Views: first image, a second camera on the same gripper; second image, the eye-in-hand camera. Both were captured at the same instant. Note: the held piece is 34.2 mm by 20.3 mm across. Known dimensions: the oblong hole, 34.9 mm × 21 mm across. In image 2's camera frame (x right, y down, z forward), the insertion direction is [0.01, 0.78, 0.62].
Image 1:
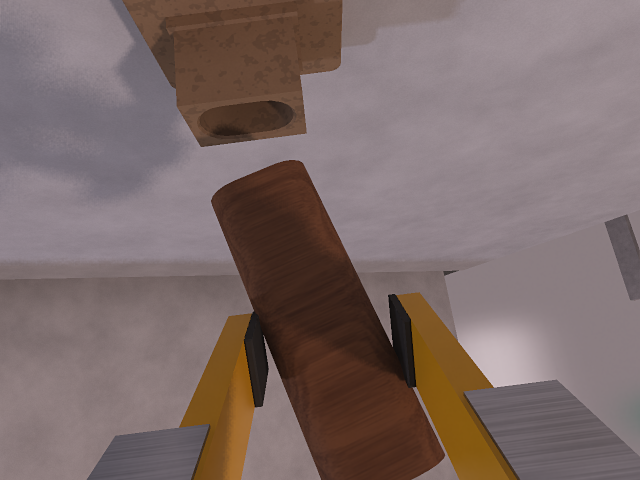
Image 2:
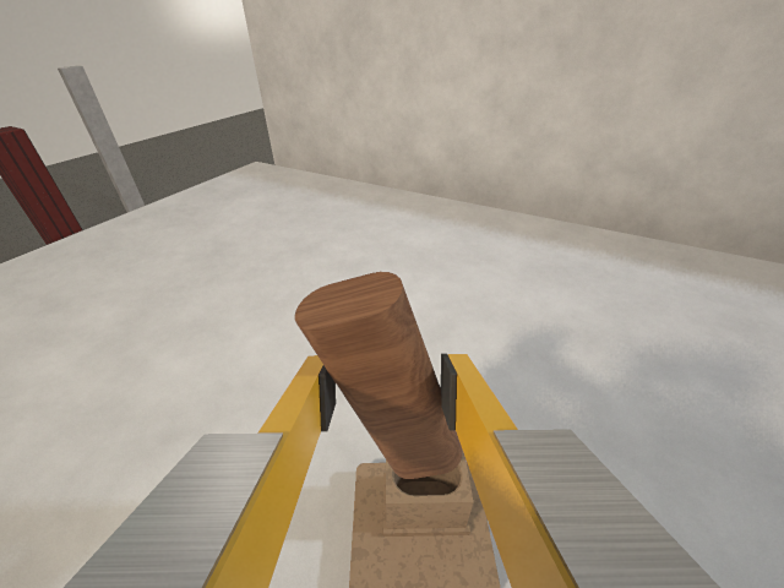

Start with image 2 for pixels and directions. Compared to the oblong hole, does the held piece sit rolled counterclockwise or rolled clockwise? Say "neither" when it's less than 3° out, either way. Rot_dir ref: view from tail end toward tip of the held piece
neither
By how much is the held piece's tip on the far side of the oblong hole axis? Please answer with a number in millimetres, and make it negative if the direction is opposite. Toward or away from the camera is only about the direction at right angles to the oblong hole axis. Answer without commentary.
-5.9
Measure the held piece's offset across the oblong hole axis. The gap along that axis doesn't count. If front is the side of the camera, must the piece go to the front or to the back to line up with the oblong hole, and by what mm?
To the back, 5.9 mm.
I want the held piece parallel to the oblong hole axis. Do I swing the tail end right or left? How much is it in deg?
right, 16.1°
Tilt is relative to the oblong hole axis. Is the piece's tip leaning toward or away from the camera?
It's leaning away from the camera.
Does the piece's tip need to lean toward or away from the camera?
It needs to lean toward the camera.
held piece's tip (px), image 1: [259, 185]
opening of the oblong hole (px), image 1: [247, 121]
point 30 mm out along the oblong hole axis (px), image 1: [254, 195]
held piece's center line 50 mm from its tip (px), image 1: [318, 320]
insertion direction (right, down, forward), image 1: [-0.13, -0.95, 0.29]
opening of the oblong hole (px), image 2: [427, 473]
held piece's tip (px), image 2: [425, 454]
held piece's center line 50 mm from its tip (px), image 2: [394, 392]
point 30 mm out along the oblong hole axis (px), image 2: [430, 442]
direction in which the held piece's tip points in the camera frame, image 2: [0.29, 0.72, 0.62]
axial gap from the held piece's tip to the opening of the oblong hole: 29.0 mm
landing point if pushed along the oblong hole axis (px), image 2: [422, 484]
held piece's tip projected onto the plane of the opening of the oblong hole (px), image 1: [251, 112]
